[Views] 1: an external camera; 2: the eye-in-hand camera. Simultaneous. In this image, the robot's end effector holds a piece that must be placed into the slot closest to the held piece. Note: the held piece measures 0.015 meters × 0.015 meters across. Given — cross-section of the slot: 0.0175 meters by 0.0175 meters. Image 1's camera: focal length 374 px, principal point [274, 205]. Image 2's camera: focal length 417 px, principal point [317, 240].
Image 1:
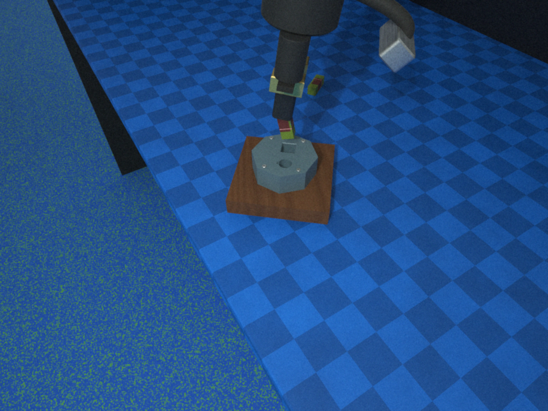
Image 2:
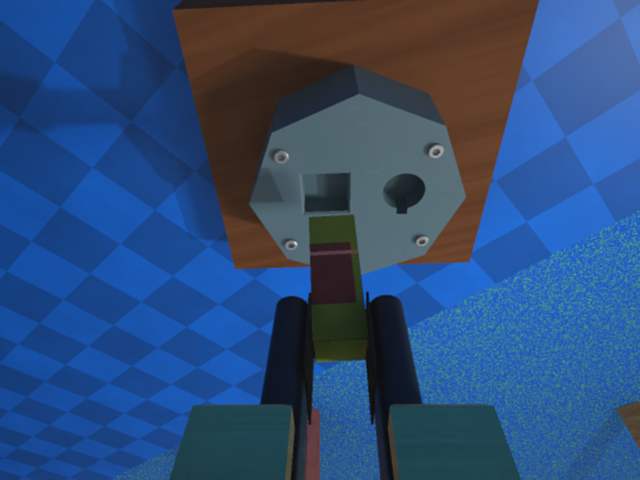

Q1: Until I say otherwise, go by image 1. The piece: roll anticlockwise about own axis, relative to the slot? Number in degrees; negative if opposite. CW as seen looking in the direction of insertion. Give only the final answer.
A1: 0
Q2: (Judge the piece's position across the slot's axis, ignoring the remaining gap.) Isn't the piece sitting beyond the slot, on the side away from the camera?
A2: No
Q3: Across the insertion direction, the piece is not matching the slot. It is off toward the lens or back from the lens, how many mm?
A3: Toward the lens, 1.9 mm.
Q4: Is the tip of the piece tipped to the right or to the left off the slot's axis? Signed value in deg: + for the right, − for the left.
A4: +12
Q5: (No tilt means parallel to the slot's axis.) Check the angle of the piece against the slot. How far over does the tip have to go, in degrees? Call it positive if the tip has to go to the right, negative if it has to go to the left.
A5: -12°
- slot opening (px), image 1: [288, 147]
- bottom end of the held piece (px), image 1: [288, 135]
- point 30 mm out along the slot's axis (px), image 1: [289, 128]
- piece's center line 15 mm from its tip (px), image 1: [286, 125]
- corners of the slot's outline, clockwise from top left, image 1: [282, 142], [296, 144], [294, 152], [280, 151]
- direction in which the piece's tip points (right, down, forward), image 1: [0.21, 0.65, 0.74]
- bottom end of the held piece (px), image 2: [331, 229]
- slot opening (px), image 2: [325, 194]
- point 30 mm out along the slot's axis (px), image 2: [326, 245]
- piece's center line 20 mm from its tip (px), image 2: [335, 278]
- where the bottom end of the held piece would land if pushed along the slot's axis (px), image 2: [330, 194]
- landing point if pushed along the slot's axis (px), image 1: [288, 148]
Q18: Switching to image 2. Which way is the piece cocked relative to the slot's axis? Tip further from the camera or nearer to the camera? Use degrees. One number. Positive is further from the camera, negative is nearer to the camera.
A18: -12
